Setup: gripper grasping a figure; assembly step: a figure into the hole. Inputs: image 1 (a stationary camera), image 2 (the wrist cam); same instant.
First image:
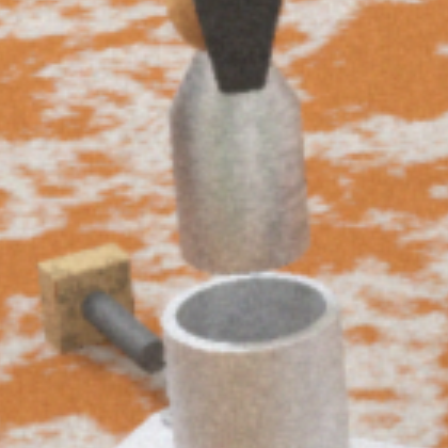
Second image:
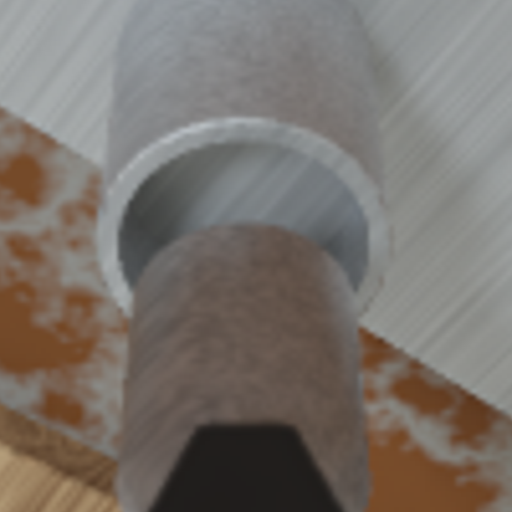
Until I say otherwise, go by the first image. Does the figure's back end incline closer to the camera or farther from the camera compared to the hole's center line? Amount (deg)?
0.0 deg
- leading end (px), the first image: (245, 248)
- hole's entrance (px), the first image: (250, 309)
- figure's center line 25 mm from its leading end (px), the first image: (234, 109)
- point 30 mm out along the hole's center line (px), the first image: (237, 143)
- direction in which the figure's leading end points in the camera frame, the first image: [0.07, 0.97, 0.24]
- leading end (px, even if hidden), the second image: (243, 314)
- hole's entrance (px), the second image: (243, 249)
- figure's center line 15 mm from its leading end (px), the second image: (243, 412)
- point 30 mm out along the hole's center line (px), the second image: (243, 439)
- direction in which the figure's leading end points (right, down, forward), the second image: [0.00, -0.64, 0.77]
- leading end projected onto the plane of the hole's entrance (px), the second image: (243, 249)
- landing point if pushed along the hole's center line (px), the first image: (250, 309)
